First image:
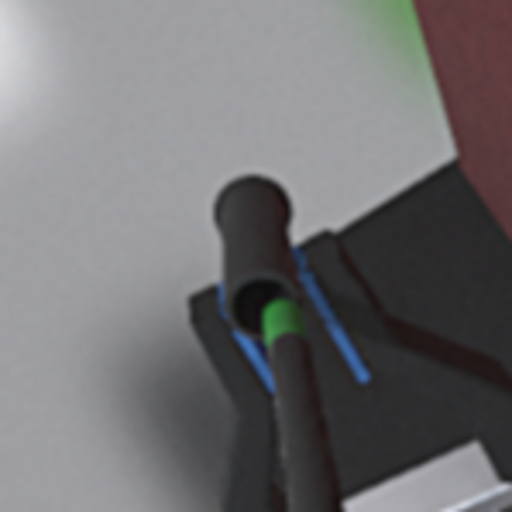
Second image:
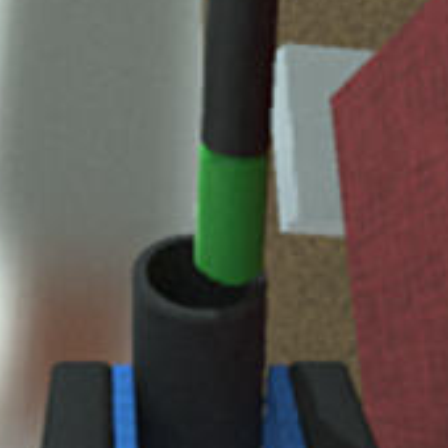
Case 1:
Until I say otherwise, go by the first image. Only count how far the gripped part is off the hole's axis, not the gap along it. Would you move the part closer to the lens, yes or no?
Yes
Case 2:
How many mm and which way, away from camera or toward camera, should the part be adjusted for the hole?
1.4 mm toward the camera.
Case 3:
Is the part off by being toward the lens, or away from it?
Away from the lens, 1.4 mm.
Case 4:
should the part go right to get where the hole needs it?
no
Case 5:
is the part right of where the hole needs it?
yes
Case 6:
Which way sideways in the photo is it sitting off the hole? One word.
right
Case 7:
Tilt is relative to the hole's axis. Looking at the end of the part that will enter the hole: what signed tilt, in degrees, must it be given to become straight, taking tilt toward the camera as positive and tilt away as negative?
2°
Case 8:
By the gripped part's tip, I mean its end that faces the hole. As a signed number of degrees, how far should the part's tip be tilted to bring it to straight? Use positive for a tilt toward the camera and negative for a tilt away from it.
+2°
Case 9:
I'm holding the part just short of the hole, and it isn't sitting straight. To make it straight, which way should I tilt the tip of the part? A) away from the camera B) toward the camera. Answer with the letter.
B
